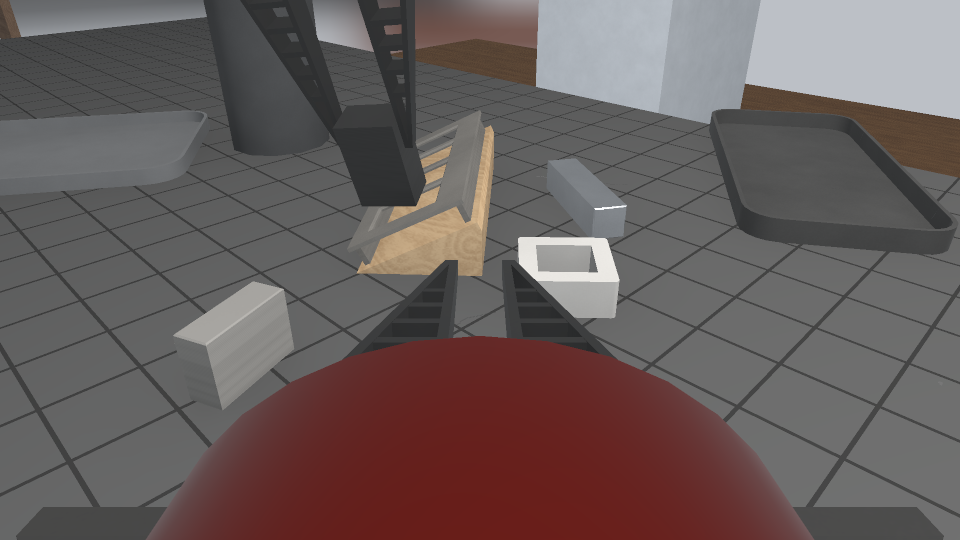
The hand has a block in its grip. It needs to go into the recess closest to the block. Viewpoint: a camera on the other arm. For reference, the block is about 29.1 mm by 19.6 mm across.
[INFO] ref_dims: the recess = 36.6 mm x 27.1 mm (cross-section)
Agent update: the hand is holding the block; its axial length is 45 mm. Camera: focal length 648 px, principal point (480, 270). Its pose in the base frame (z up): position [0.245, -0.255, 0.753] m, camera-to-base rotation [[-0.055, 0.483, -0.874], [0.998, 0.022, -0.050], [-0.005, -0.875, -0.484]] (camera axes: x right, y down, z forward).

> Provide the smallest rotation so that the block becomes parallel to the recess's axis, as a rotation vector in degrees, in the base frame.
[16, -14, -7]

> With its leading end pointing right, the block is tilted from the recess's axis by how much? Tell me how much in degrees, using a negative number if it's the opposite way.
-10

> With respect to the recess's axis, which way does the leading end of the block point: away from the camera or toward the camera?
Away

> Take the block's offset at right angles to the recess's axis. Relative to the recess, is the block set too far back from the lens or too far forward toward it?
Too far forward toward the lens, 3.1 mm.

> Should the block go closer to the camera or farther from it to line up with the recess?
Farther

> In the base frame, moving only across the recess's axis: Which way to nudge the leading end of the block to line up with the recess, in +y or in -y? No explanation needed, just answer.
+y

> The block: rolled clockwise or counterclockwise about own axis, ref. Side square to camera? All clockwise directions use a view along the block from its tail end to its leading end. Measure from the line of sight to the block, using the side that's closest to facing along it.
Clockwise

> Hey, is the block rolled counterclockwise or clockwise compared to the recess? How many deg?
14 deg clockwise

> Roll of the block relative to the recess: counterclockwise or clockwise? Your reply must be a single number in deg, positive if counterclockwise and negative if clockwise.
-14

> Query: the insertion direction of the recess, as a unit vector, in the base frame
[0.00, 0.43, -0.90]
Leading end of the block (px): (394, 193)
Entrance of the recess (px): (405, 205)
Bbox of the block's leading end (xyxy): [361, 181, 426, 206]
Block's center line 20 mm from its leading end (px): (383, 161)
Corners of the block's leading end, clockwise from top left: (373, 182), (426, 181), (416, 206), (361, 206)
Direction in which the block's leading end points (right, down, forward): [0.17, 0.71, 0.69]
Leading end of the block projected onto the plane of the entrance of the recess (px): (403, 208)
